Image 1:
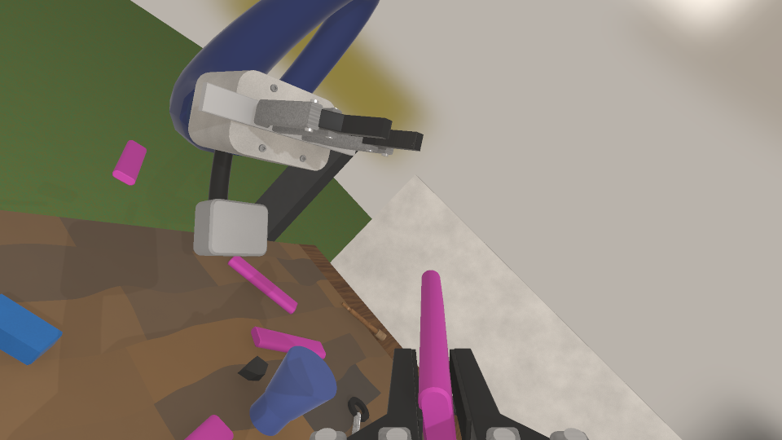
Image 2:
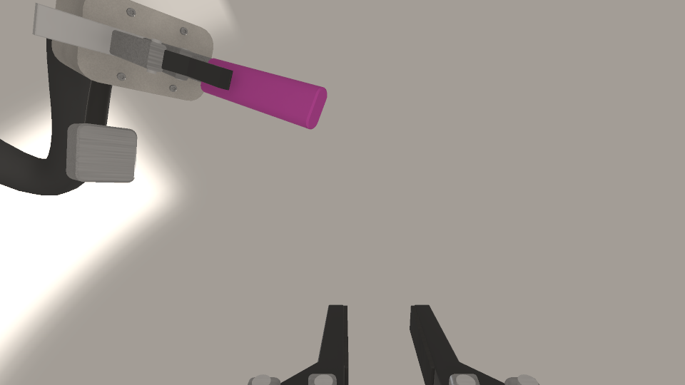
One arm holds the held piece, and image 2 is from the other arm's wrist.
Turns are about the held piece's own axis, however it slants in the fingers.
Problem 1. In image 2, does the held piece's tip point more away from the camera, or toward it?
Toward
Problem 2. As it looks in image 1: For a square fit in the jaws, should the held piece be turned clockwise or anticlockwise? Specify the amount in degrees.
9° clockwise
